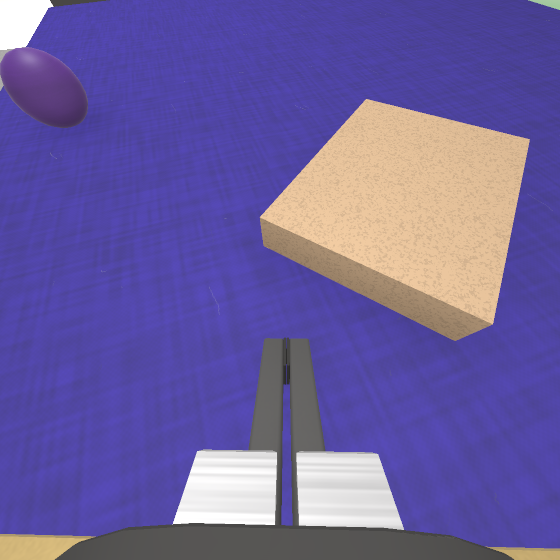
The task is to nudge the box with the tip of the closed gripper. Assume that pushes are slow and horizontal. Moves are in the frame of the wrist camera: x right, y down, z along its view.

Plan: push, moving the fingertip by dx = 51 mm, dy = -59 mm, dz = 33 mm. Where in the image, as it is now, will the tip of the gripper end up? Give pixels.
(371, 229)

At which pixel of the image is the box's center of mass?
(400, 191)

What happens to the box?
It slides along with almost no turn.
